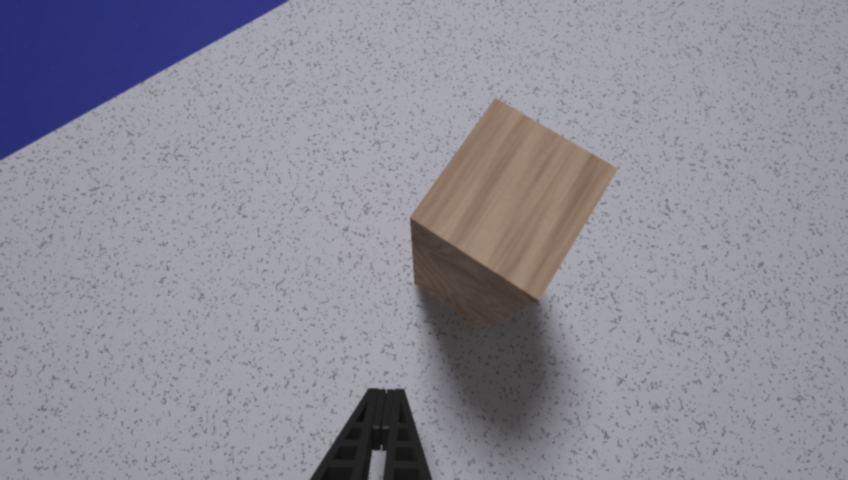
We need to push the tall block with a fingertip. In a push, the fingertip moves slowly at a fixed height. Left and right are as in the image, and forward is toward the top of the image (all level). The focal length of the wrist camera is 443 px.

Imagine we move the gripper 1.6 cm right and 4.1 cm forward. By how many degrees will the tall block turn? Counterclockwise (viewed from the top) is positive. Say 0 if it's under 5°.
-15
